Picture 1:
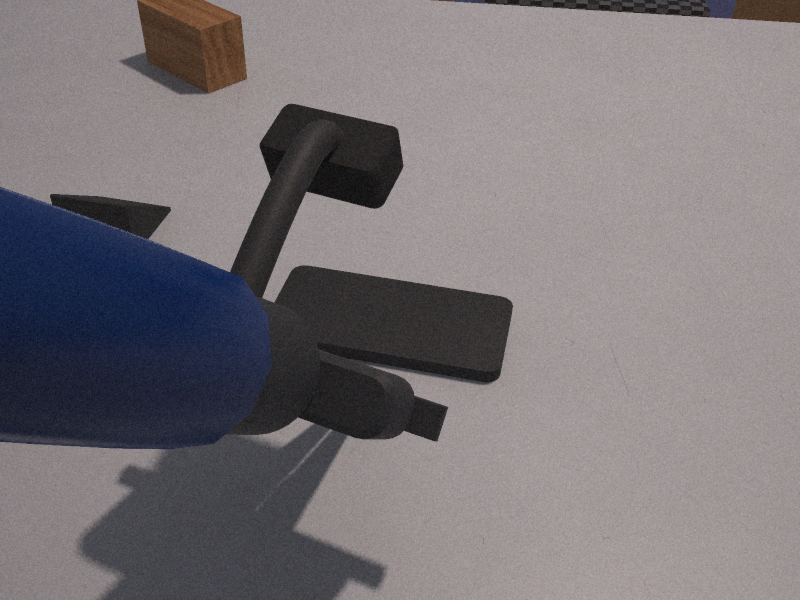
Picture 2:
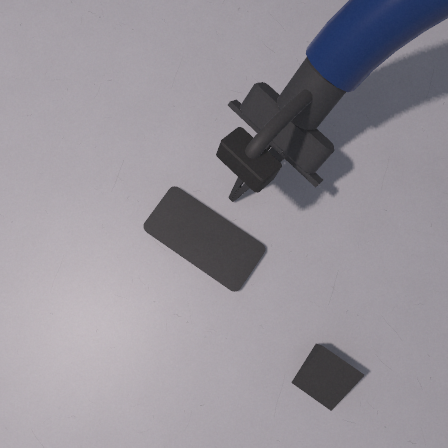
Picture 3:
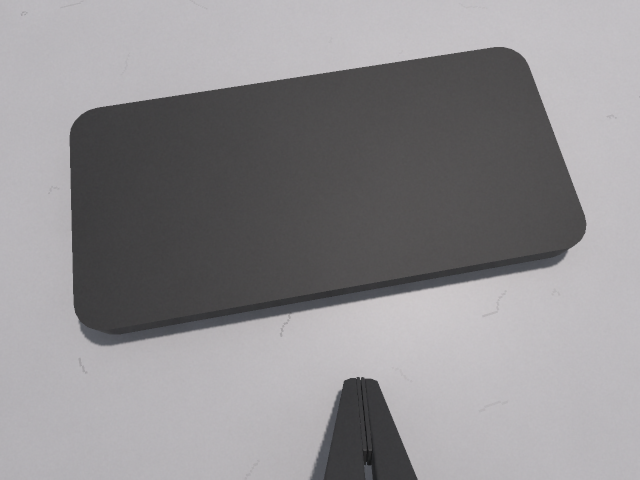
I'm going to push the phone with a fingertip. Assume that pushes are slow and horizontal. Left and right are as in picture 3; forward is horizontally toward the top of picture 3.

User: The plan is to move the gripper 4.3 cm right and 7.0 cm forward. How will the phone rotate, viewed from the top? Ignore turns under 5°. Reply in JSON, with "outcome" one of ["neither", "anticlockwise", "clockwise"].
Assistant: {"outcome": "anticlockwise"}

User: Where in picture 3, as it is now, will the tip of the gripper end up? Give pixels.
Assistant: [499, 140]

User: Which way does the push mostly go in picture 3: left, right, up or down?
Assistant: up
